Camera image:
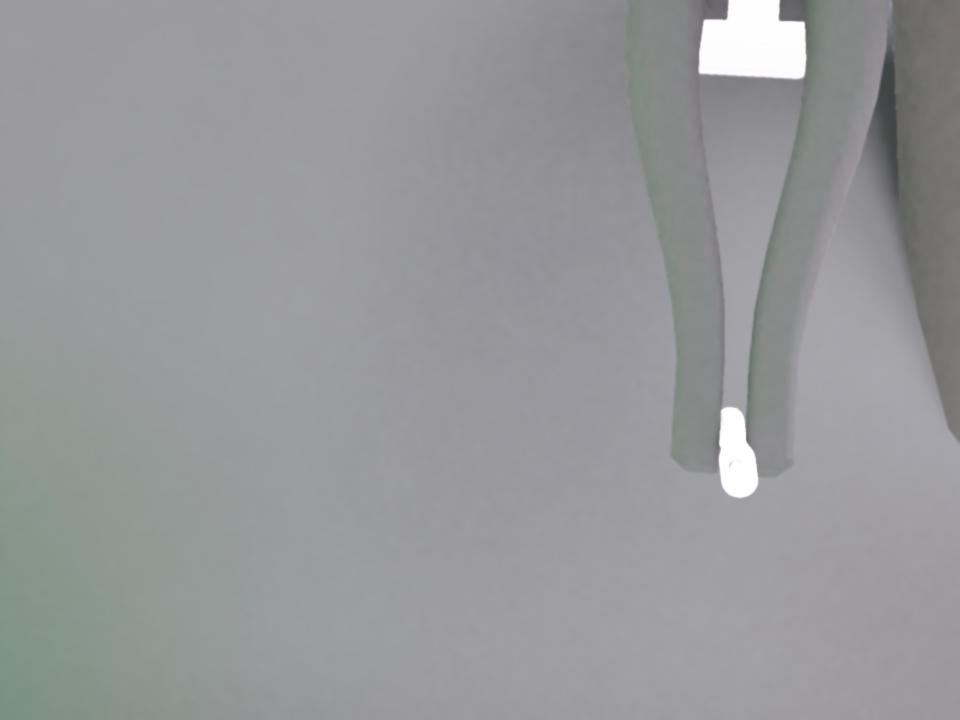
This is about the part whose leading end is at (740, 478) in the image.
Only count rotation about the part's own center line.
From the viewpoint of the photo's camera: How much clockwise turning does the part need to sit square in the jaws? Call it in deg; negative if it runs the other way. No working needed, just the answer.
10
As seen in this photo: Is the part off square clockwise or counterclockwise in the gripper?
Counterclockwise
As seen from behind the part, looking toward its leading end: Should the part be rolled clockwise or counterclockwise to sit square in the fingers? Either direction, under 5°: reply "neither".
Counterclockwise
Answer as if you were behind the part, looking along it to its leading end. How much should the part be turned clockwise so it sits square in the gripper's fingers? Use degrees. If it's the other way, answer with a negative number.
-10
